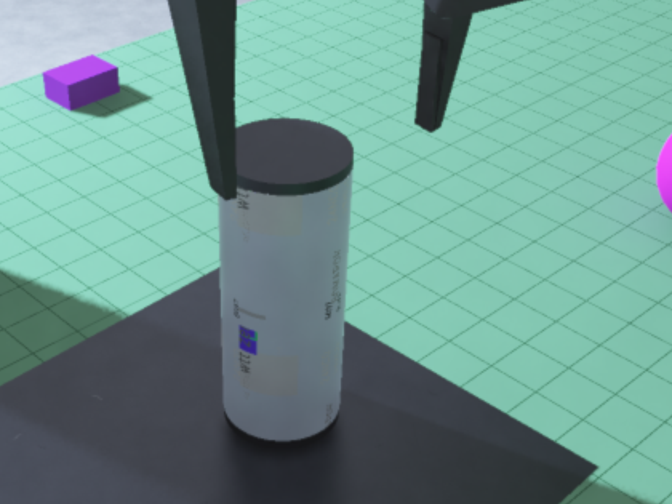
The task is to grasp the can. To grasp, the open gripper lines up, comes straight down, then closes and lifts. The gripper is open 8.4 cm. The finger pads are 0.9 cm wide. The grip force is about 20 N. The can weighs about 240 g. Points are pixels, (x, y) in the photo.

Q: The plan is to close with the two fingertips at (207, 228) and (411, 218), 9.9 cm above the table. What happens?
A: It's held firmly, and lifts cleanly.
